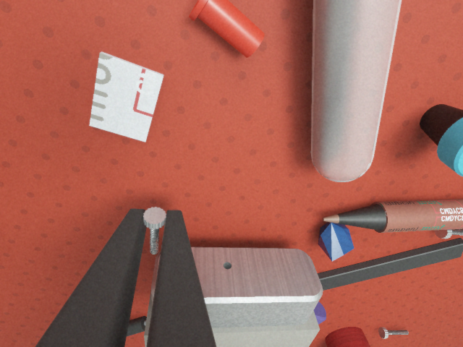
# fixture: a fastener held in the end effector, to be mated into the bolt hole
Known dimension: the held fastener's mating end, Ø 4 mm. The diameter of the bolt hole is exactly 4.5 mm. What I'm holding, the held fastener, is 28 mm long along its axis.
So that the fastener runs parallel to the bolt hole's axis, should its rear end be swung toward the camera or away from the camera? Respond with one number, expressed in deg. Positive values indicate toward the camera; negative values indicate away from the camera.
-6
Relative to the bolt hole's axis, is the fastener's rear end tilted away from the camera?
no
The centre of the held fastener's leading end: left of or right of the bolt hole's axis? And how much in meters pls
0.038 m left
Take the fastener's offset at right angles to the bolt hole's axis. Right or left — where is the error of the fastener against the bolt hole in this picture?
Left
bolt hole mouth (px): (227, 265)
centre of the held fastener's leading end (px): (154, 251)
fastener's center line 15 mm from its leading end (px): (154, 233)
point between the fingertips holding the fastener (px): (156, 217)
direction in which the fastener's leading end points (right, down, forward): [-0.19, 0.73, 0.65]
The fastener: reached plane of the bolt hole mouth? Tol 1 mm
no
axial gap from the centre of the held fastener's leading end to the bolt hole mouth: 0.009 m
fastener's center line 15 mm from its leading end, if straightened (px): (153, 230)
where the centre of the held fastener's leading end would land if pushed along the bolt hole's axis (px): (154, 262)
